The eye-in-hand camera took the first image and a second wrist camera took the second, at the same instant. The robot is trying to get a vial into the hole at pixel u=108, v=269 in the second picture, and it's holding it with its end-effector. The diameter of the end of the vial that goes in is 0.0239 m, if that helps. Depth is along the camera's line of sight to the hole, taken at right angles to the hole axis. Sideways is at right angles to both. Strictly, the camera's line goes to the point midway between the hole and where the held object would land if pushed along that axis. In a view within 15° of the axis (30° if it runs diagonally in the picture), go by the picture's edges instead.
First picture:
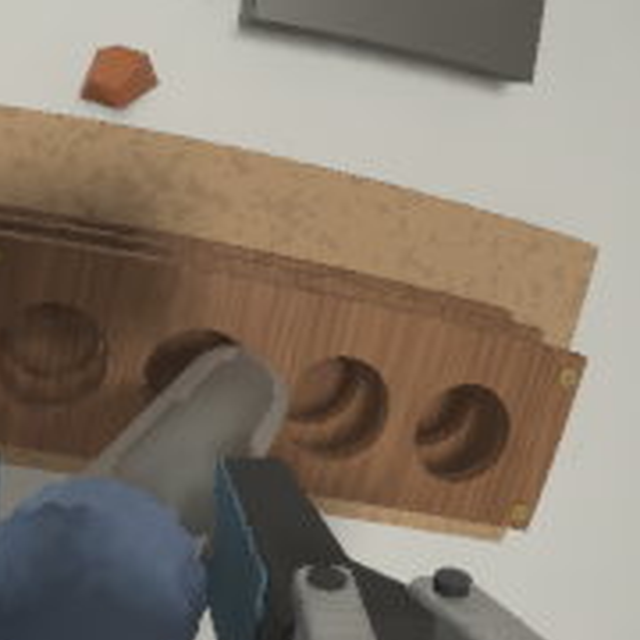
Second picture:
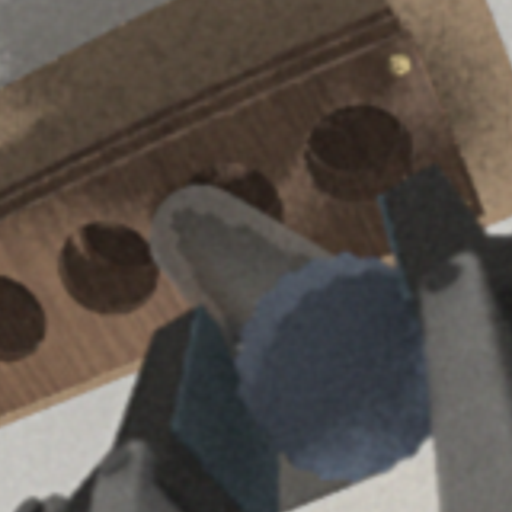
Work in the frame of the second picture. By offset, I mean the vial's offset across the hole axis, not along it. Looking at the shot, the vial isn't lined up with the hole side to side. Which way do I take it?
Left

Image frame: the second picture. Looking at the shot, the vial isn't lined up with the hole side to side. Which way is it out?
Right

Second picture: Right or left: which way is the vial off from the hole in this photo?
It's off to the right.

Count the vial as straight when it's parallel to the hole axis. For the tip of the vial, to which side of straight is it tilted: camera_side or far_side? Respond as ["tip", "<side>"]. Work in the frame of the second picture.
["tip", "far_side"]

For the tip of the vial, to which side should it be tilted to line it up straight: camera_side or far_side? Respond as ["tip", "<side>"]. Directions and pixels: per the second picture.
["tip", "camera_side"]

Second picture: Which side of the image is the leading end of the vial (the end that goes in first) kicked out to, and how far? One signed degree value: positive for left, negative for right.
13°

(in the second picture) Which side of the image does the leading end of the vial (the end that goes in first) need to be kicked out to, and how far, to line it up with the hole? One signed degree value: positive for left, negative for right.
-13°

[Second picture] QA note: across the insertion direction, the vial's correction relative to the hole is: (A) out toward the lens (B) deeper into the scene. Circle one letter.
B
